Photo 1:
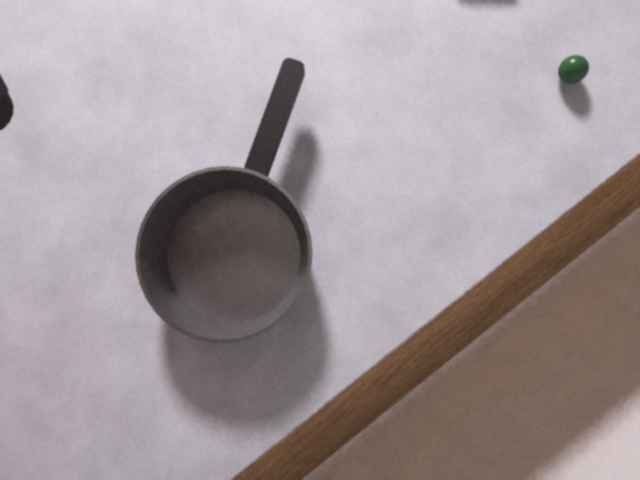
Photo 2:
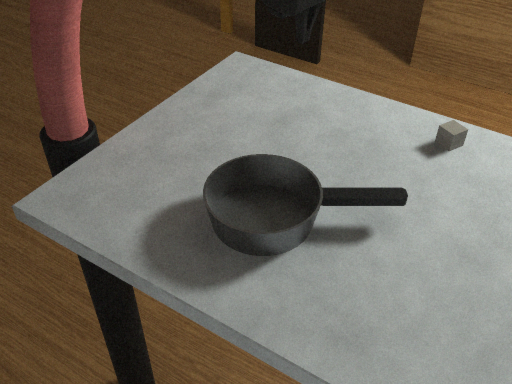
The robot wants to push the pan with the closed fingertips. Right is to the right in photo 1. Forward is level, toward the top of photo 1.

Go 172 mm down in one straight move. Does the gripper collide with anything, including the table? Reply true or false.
false
